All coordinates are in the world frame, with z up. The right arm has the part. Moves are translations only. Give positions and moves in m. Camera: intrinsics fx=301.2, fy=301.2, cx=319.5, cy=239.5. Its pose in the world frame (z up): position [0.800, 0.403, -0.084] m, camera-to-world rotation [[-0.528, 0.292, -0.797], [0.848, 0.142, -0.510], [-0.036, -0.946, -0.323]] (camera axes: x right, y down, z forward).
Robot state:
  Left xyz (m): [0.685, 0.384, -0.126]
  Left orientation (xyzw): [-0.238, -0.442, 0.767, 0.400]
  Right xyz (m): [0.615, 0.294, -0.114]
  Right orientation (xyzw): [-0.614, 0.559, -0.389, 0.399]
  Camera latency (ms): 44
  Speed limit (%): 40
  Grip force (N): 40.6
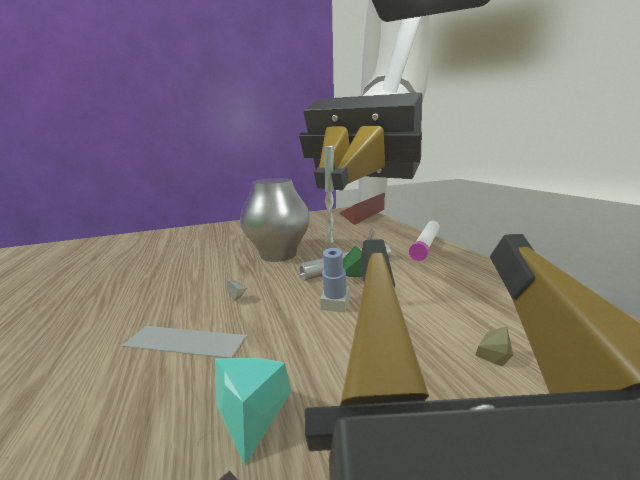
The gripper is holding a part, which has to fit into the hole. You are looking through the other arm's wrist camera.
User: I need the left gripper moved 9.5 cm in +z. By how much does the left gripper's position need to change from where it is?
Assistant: [0.000, 0.000, 0.095]
